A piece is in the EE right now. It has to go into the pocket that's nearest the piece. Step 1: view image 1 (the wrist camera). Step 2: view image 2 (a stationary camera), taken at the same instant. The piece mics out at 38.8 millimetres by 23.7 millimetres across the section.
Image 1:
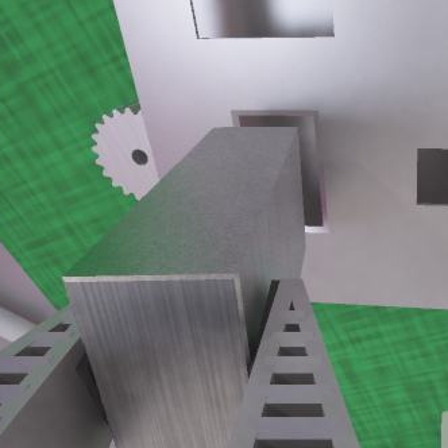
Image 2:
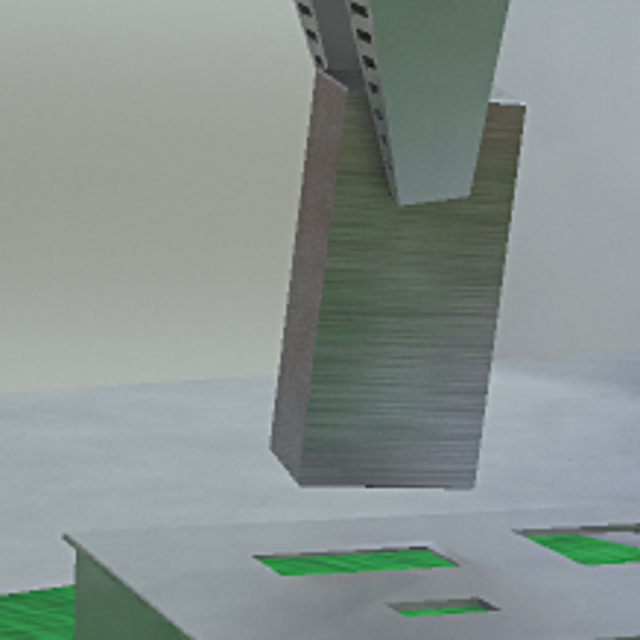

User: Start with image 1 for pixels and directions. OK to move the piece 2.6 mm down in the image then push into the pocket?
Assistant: No. Tilt the piece's back end 10° left and 3° down in the image, pivoting on its tip. Then make that move, and guide it straight in.
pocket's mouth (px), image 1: (282, 174)
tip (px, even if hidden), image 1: (263, 190)
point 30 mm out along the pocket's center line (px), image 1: (252, 214)
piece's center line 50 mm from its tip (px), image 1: (225, 274)
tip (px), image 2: (371, 470)
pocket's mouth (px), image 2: (358, 557)
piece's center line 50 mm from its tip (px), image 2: (400, 242)
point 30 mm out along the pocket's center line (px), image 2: (361, 416)
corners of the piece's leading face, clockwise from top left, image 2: (272, 451), (438, 455), (471, 489), (299, 486)
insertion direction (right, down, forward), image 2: [-0.02, 1.00, 0.01]
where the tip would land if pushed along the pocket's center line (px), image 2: (369, 556)
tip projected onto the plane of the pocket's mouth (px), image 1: (280, 167)
